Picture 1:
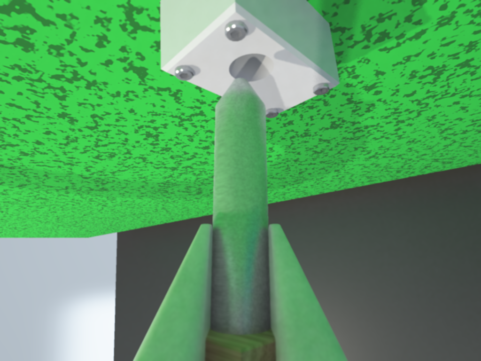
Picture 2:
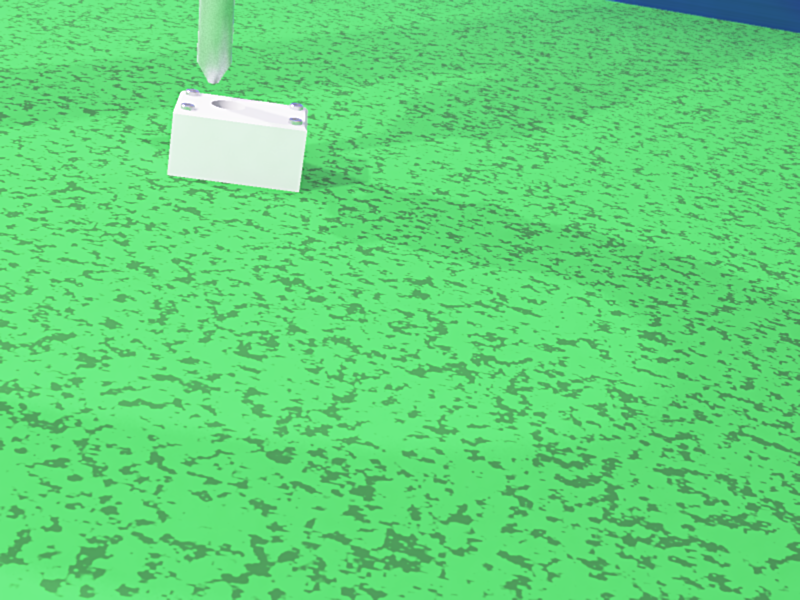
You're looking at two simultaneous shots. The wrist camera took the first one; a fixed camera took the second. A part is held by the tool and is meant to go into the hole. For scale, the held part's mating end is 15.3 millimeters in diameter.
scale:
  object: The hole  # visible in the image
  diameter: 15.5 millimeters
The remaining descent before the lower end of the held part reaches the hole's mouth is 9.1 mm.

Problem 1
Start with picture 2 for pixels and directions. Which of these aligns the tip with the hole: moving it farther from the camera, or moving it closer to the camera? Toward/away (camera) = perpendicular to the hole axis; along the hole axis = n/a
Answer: closer
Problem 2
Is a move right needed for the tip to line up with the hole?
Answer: yes
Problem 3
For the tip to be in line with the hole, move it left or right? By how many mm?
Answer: right, 7.7 mm
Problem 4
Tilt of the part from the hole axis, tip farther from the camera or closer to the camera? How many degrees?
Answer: farther, 3°
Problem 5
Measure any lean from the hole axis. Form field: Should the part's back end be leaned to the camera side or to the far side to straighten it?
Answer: The back end should be leaned 3° to the far side.
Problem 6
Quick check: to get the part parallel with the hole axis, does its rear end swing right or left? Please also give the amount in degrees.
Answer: right, 3°
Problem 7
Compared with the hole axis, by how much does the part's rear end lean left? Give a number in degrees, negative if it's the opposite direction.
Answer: 3
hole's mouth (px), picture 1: [251, 68]
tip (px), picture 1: [240, 82]
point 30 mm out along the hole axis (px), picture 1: [259, 150]
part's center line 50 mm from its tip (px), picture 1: [240, 245]
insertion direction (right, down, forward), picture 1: [-0.08, -0.97, 0.25]
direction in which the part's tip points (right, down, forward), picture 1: [0.00, -0.97, 0.25]
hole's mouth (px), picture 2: [228, 105]
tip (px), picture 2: [213, 81]
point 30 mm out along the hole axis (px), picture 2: [235, 38]
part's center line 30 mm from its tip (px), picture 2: [216, 15]
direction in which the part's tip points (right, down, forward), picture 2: [-0.10, 0.90, 0.42]
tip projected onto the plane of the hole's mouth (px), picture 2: [211, 101]
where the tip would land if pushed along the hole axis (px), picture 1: [238, 57]
